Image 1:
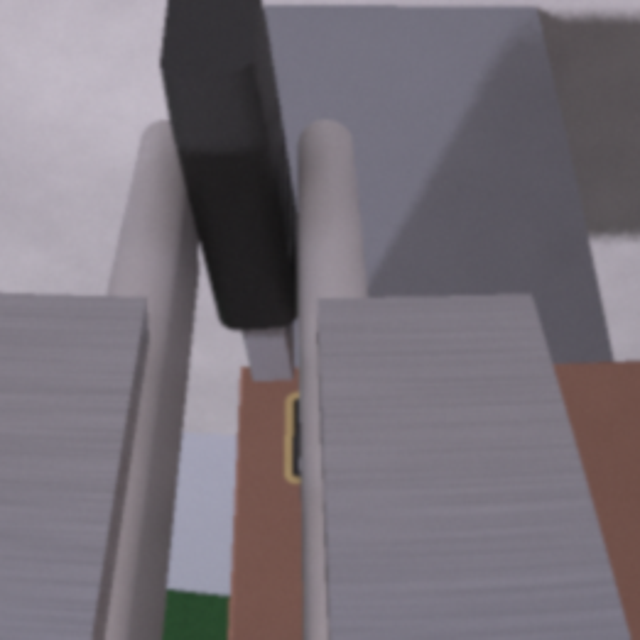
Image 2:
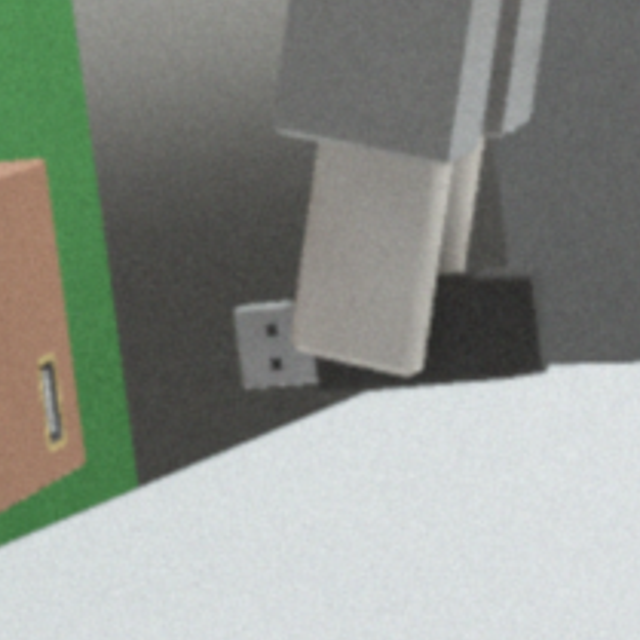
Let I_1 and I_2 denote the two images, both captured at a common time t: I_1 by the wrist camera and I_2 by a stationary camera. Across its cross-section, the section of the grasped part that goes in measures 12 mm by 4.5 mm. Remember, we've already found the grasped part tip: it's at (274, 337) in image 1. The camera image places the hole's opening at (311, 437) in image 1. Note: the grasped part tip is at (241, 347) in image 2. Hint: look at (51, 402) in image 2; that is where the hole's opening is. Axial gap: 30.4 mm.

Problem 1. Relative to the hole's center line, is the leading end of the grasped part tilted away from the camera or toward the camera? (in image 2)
toward

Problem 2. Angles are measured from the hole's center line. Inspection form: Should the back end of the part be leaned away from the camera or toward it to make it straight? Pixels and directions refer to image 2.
The back end should be leaned 6° toward the camera.
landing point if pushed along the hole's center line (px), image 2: (58, 360)
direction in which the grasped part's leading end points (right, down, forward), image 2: [-0.96, 0.10, 0.24]
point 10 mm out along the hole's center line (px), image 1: (313, 396)
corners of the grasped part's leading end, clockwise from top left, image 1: (254, 297), (293, 294), (294, 380), (253, 382)
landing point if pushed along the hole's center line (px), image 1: (275, 472)

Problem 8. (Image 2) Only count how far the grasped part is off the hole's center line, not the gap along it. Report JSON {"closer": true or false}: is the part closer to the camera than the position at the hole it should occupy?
{"closer": false}

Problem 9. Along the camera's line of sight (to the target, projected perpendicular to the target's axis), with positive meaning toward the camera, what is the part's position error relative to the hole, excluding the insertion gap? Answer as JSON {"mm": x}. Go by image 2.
{"mm": -3.7}

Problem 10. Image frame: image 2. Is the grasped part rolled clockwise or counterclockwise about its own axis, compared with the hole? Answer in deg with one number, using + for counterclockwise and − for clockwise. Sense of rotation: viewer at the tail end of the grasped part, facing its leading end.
1
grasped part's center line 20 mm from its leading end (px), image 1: (250, 220)
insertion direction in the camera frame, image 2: [-0.93, 0.09, 0.35]
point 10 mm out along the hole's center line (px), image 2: (111, 398)

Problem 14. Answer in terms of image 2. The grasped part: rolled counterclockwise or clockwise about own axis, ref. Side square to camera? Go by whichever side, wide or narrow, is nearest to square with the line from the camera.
counterclockwise

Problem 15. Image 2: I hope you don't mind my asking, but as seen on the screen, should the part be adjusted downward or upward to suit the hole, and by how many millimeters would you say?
Downward, 6.3 mm

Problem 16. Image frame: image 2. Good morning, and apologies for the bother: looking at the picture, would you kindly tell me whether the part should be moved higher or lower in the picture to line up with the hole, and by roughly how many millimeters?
Lower, by 6.3 mm
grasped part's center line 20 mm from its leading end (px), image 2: (369, 335)

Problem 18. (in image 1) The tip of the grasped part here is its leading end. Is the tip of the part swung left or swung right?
It's swung right.

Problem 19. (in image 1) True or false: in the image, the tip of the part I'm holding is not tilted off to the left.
True
